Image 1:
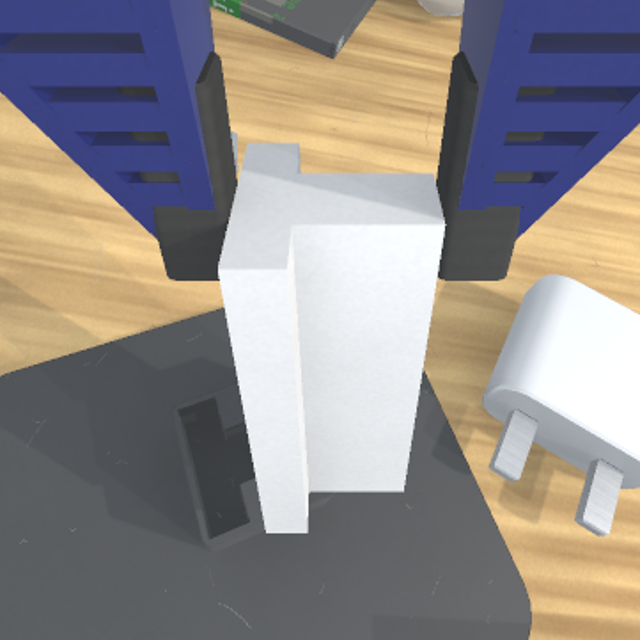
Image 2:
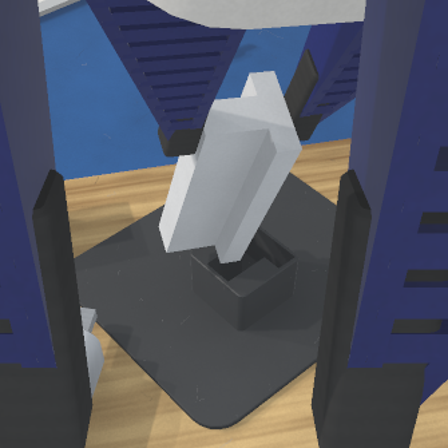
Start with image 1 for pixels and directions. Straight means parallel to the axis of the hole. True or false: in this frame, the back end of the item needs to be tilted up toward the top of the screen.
False

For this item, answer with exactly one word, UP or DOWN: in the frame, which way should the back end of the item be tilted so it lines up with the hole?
DOWN

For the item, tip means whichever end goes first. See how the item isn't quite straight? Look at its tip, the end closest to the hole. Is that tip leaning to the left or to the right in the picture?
Right

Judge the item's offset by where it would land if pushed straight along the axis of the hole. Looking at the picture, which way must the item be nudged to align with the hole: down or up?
Up

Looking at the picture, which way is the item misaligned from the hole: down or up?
Down

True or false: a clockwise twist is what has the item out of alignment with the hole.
True

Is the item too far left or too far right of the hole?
right
